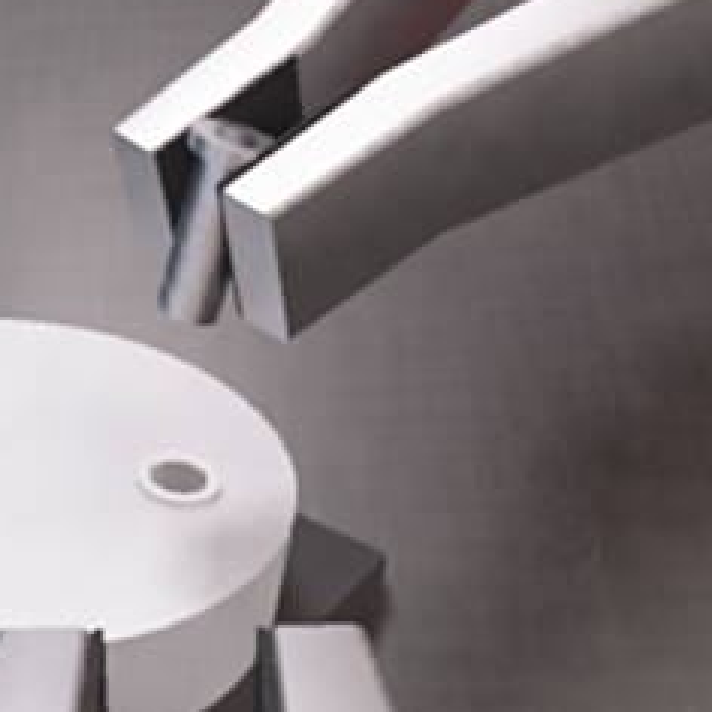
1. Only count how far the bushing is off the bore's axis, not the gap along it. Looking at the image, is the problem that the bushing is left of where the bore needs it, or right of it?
It's left of it.
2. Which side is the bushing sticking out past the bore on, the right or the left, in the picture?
left
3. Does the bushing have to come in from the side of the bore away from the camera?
No
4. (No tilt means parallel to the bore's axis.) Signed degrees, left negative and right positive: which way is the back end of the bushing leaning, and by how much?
+9°
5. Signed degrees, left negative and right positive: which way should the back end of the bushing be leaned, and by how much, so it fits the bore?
-9°
